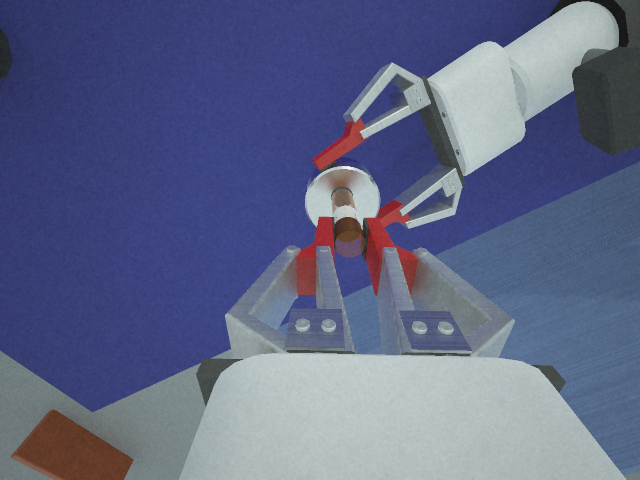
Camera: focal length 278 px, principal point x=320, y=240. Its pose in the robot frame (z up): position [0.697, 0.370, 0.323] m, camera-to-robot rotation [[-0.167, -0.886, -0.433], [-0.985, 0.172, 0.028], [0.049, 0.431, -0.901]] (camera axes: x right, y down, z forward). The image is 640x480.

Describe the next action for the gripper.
It's lined up and straight, so guide it straight in.
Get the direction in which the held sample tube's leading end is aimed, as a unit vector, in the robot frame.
[0.03, -0.07, -1.00]
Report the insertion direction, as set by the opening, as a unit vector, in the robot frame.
[0.03, -0.07, -1.00]
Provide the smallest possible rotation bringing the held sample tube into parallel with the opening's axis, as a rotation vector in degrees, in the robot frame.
[0, 0, 0]
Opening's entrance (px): x=342, y=197
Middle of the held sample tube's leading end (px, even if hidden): x=342, y=198
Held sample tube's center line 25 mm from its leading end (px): x=344, y=210
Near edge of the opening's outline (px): x=340, y=186
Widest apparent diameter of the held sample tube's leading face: 20 px
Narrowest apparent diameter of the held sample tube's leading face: 18 px
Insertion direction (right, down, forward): [0.01, -0.47, 0.88]
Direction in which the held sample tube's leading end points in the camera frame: [0.01, -0.47, 0.88]
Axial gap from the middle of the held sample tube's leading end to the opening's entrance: 4 mm
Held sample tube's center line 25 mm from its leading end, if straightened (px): x=344, y=210
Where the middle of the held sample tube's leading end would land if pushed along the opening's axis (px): x=341, y=197
